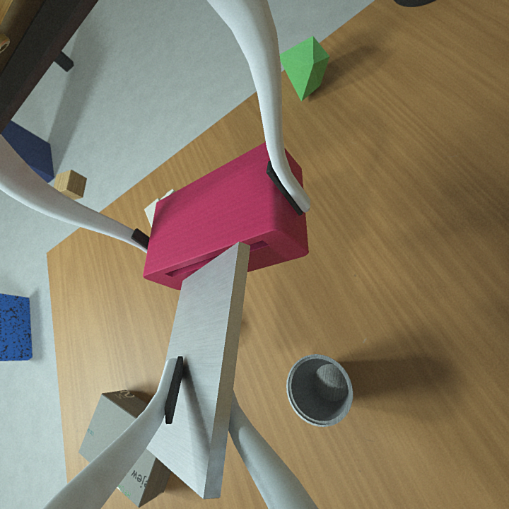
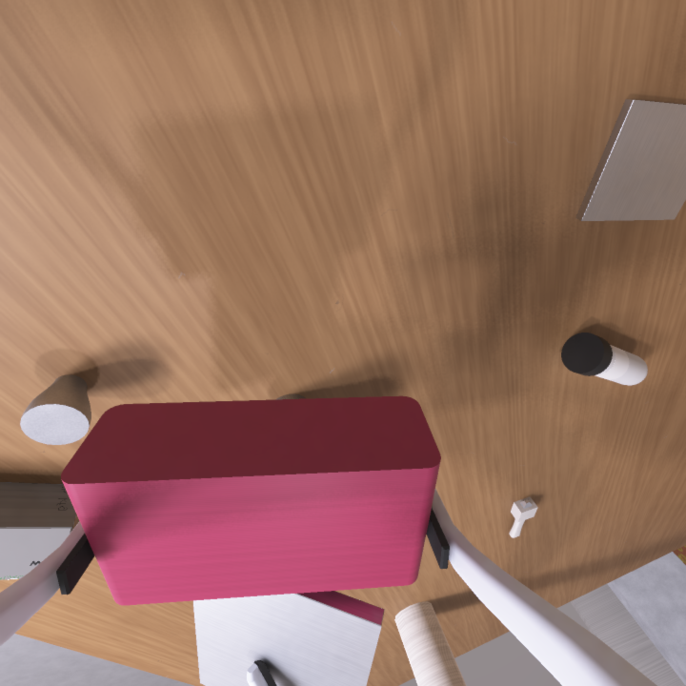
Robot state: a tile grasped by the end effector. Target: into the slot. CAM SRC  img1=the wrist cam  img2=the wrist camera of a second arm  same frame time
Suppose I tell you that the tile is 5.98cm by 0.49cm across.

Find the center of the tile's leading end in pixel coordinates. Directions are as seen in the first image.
[210, 265]
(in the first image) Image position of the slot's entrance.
[211, 261]
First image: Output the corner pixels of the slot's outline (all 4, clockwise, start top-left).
[163, 273], [262, 240], [269, 245], [172, 277]
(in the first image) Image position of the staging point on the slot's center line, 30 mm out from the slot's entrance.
[206, 327]
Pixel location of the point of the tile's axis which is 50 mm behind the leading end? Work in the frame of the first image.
[189, 388]
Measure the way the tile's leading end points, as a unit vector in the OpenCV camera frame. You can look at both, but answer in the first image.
[0.10, -0.90, 0.42]
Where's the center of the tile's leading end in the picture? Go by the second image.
[283, 580]
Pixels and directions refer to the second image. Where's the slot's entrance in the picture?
[279, 570]
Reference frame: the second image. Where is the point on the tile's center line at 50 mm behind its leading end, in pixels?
[276, 672]
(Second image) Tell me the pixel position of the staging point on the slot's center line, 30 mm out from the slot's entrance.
[284, 625]
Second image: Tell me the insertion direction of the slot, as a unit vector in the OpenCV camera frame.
[0.03, -0.88, -0.48]
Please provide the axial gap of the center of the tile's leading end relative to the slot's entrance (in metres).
0.003 m
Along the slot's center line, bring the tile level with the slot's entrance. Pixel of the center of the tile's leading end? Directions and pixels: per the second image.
[283, 574]
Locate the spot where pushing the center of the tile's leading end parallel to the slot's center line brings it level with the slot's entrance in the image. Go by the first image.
[211, 259]
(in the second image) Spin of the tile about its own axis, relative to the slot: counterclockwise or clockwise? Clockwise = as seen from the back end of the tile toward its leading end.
counterclockwise
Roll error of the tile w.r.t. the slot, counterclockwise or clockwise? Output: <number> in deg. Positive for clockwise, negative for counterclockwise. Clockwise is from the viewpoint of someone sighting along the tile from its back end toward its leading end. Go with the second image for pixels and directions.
-21.5
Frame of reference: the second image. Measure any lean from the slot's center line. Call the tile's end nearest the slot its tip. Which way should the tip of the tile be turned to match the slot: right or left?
Left
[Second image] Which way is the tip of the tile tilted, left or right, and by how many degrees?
Right, 5.3 degrees
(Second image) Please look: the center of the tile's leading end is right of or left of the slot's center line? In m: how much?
right, 0.001 m
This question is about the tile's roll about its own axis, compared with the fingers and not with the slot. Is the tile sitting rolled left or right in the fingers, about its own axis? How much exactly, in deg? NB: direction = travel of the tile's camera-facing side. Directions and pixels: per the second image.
right, 27.9°
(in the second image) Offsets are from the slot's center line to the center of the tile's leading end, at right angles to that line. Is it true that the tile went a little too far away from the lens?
No
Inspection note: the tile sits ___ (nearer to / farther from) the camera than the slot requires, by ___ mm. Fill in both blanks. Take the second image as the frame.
Nearer to, 1 mm
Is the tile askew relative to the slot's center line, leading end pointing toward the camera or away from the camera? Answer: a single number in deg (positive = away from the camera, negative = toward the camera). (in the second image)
1.8
